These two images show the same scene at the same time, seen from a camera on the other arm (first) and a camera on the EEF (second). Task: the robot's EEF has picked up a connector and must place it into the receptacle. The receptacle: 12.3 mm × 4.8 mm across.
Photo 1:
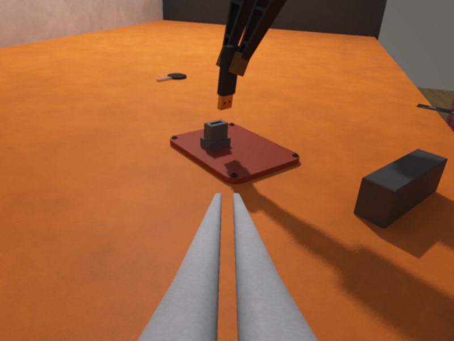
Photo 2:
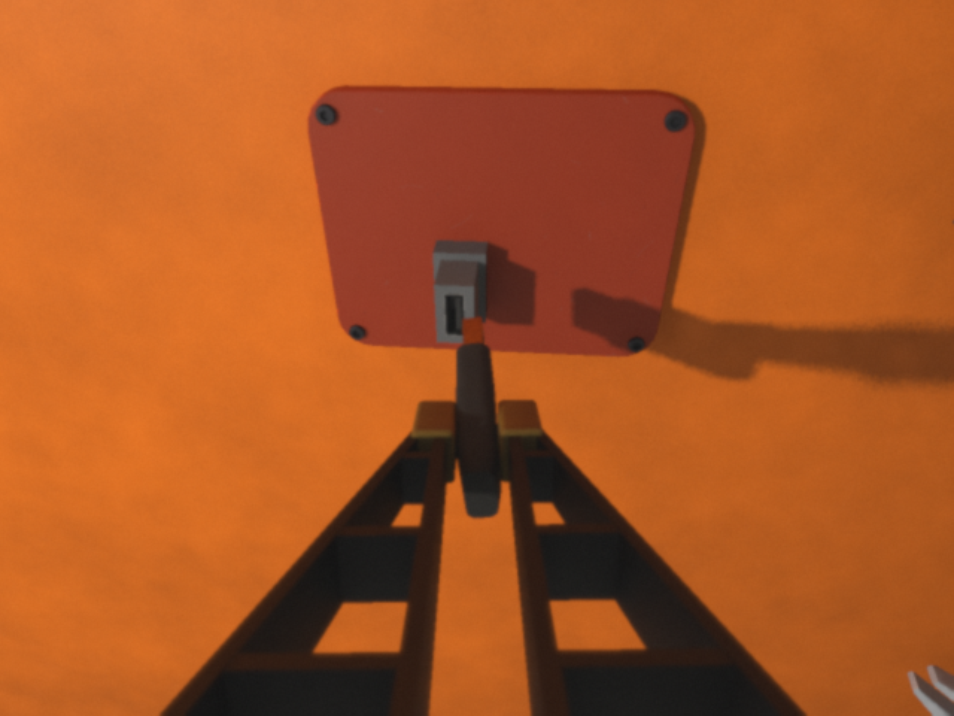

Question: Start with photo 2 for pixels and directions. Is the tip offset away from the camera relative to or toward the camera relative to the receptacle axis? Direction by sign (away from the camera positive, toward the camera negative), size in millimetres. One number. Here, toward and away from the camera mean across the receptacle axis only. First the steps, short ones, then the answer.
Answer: Photo 2: tip at (474, 338), receptacle at (454, 315)
Photo 1: tip at (224, 108), receptacle at (216, 122)
Let g be the gap along the axis, d the offset away from photo 2's camera, and s the offset to the right in photo 2
s ≈ 5.8 mm
In photo 2 it looks 4.4 mm out along the axis: 0.56 g + 0.83 d - 0.03 s = 4.4
In photo 1 it looks 11.7 mm out along the axis: 0.94 g - 0.16 d - 0.3 s = 11.7
Solving: g = 13.7 mm, d = -3.7 mm
=> -3.7
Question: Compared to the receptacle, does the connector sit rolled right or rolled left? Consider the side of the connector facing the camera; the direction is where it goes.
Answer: left
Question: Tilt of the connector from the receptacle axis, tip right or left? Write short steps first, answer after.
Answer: Tip at (474, 338)
30 mm back along its center line: (477, 425)
If it were straight, that would be at (461, 425)
The difference has a component of 15.9 px right
At about 5.01 px/mm, that's 15.9 / 5.01 = 3.2 mm
Its tail end leans asin(3.2 / 30) = 6° that way, so its tip points left
=> left
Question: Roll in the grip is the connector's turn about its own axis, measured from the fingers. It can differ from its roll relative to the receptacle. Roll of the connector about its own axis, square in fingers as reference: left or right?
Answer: left
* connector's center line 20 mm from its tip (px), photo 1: (227, 83)
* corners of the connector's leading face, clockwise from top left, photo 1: (216, 108), (227, 105), (231, 107), (220, 110)
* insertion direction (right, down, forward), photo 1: [-0.05, 0.89, 0.46]
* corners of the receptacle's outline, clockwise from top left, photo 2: (444, 294), (463, 295), (464, 335), (446, 334)
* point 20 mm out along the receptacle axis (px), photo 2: (445, 362)
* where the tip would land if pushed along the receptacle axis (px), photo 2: (479, 306)
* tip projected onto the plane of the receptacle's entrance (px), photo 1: (223, 124)
